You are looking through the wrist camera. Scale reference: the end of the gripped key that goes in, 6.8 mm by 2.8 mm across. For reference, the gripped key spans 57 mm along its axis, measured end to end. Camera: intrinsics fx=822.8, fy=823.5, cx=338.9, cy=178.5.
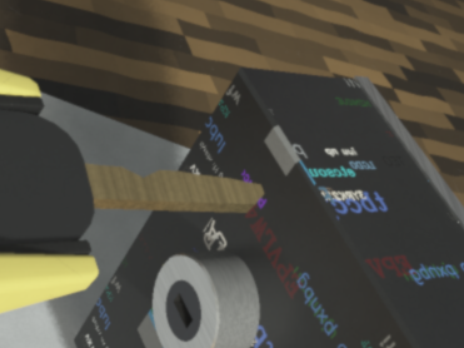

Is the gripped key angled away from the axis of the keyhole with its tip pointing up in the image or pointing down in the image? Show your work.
Tip at [258, 193]
30 mm back along its center line: [106, 186]
If it were straight, that would be at [111, 197]
The difference has a component of 11.9 px up in the image
At about 6.33 px/mm, that's 11.9 / 6.33 = 1.9 mm
Its back end leans asin(1.9 / 30) = 4° that way, so its tip points down in the image
So: down

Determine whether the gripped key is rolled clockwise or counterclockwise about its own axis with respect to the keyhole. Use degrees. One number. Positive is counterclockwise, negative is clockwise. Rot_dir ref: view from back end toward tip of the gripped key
-9

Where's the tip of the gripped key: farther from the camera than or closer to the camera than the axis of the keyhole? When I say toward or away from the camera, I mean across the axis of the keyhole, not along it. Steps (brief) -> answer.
Tip at [258, 193], keyhole at [183, 310]
Gap along the axis ≈ 2.3 mm
Pushed straight in, it lands at [268, 193]
Its miss has a component of 93.7 px closer to the camera
Scale that way ≈ 3.11 px/mm
Offset = 93.7 / 3.11 = 30.1 mm
So: closer

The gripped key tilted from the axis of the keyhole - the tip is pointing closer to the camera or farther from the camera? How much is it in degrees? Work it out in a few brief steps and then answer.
If it were straight, the gripped key would be seen about 50° from end-on
It's seen about 53° from end-on
Its back end leans 53 - 50 = 3° farther from the camera, so its tip points closer to the camera
So: closer, 3 degrees
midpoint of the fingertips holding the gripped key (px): [61, 178]
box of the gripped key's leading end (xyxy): [253, 184, 264, 202]
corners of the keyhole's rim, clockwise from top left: [179, 292], [193, 320], [186, 329], [173, 301]
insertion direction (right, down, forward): [0.70, -0.01, 0.71]
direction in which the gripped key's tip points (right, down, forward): [0.74, 0.05, 0.67]
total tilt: 5 degrees
